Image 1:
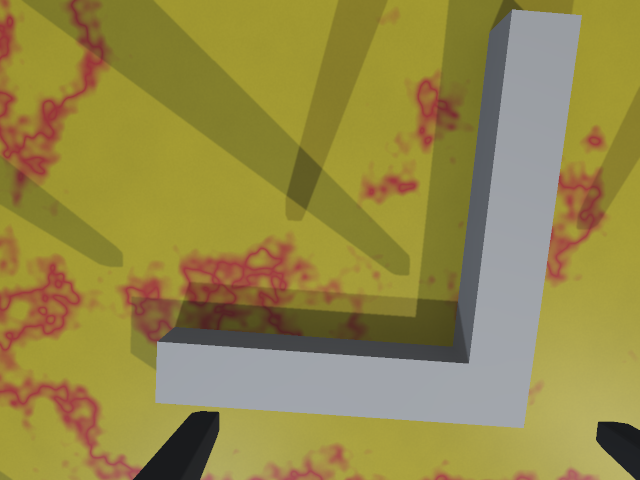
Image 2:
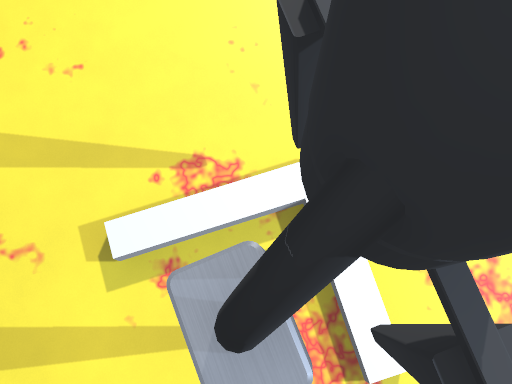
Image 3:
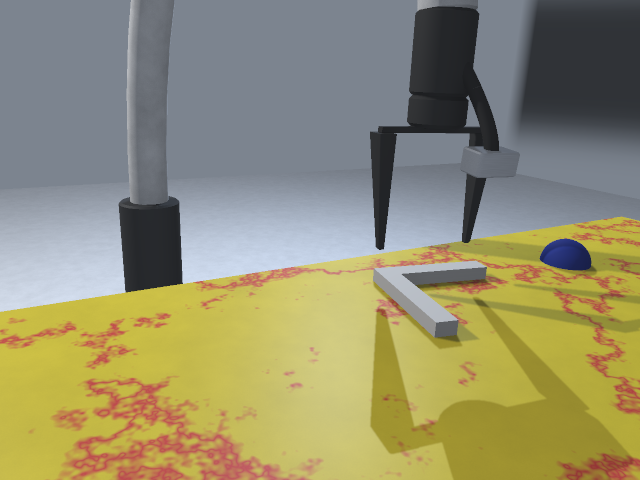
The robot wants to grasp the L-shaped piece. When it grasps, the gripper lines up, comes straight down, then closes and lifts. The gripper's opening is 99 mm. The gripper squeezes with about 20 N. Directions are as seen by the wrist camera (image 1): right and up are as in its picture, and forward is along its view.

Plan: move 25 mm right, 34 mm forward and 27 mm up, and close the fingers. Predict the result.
It's held firmly, and lifts cleanly.
